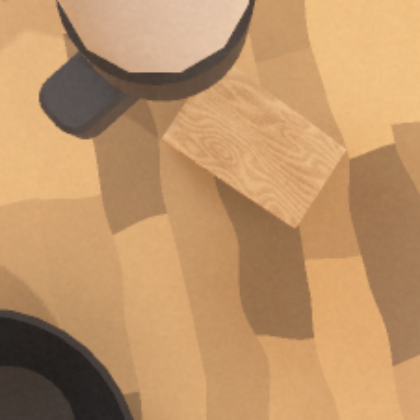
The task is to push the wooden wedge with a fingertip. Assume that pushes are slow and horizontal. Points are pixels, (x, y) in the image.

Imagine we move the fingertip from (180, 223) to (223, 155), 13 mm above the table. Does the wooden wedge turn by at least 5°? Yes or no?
No
